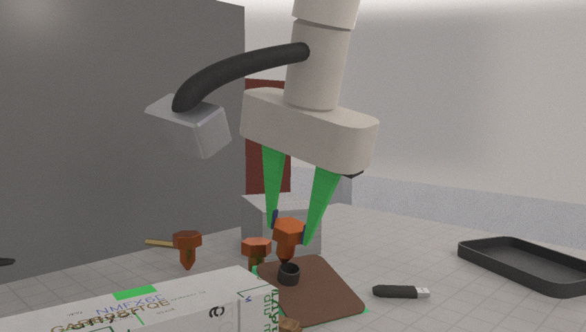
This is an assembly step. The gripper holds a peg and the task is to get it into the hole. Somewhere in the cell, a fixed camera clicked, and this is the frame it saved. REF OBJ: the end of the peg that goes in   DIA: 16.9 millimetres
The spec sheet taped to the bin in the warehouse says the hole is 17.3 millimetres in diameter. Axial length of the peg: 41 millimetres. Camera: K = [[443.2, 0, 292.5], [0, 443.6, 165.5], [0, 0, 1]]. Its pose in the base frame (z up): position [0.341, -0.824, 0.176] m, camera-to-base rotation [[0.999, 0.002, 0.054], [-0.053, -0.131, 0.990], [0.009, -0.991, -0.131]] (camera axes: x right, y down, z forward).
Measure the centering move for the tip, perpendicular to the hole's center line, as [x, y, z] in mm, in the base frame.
[5.9, -4.7, -2.0]
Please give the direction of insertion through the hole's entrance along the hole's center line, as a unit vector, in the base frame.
[-0.12, 0.26, -0.96]
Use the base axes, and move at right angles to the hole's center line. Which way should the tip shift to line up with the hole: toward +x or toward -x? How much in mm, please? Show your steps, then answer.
Move to the right ≈ 6.6 mm, along [0.98, -0.10, -0.15]
Move further from the camera ≈ -4.3 mm, along [0.13, 0.96, 0.24]
x: 6.6 × 0.98 + -4.3 × 0.13 = 5.9 mm
Answer: 5.9 mm +x
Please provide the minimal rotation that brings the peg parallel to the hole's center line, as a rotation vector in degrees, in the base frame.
[0, 0, 0]
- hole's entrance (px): [289, 268]
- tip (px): [283, 263]
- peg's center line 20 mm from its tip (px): [286, 244]
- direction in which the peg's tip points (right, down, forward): [-0.14, 0.92, 0.37]
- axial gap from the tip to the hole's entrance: 1.3 mm
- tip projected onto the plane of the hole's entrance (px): [283, 264]
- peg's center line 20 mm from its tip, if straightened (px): [286, 244]
